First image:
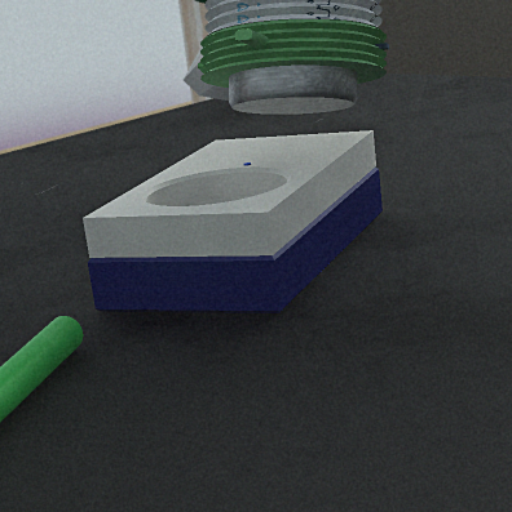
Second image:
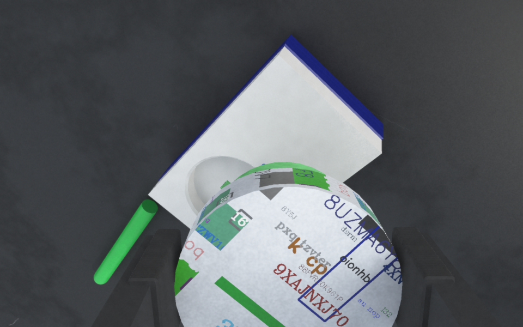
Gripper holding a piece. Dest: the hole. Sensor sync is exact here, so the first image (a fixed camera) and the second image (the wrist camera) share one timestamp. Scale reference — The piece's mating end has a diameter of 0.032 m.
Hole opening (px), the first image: (215, 185)
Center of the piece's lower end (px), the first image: (292, 106)
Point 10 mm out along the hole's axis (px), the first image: (210, 146)
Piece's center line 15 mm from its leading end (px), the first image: (292, 45)
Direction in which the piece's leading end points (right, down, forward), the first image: [0.01, 1.00, 0.05]
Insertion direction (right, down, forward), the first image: [0.16, 0.93, 0.33]
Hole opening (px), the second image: (229, 197)
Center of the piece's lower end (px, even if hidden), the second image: (282, 219)
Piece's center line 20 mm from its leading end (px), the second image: (284, 246)
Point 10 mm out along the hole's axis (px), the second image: (221, 212)
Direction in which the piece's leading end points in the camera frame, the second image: [0.02, -0.29, 0.96]
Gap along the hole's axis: 14.9 mm
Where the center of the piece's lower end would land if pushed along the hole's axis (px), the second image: (289, 195)
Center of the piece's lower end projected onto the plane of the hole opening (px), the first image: (298, 164)
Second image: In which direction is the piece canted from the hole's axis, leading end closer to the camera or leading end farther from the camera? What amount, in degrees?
17° farther
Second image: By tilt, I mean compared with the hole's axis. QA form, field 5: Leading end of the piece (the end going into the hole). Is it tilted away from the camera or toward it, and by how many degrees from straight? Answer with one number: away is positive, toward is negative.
17°
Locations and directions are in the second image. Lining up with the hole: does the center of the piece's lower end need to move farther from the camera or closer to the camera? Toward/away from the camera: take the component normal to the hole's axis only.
Farther
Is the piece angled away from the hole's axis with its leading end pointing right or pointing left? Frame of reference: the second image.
Left
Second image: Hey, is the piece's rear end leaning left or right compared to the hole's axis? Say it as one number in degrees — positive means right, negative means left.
7
